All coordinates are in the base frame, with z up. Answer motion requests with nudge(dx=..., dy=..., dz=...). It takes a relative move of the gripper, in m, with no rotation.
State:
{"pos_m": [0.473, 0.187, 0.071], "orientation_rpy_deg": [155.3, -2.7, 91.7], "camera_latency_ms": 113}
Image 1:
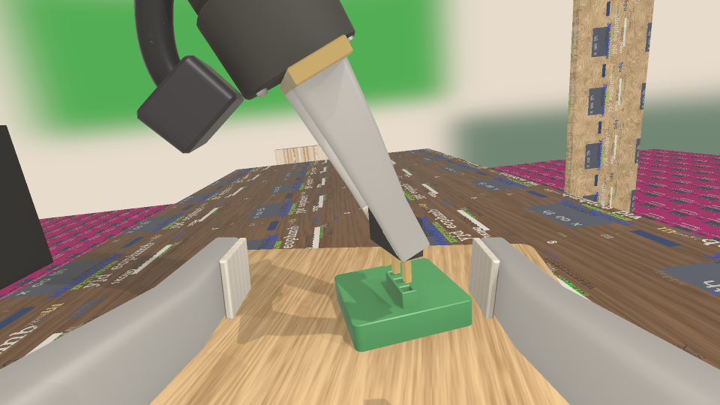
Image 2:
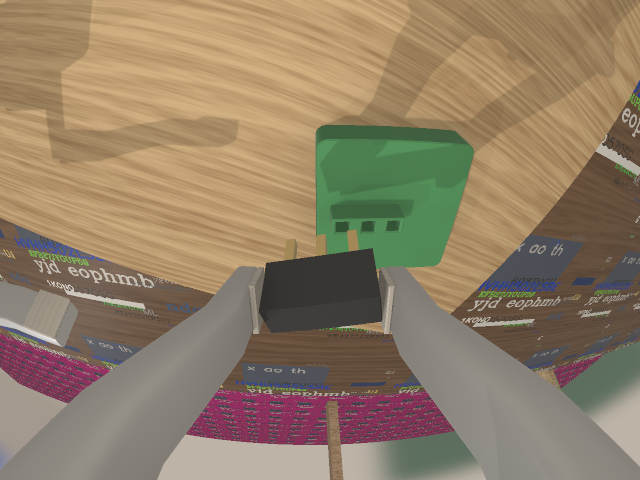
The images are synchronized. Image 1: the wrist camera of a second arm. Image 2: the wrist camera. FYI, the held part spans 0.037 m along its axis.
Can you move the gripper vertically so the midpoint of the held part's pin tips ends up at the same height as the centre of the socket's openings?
nudge(dx=0.000, dy=0.000, dz=-0.017)
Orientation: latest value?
[155.3, -2.7, 91.7]
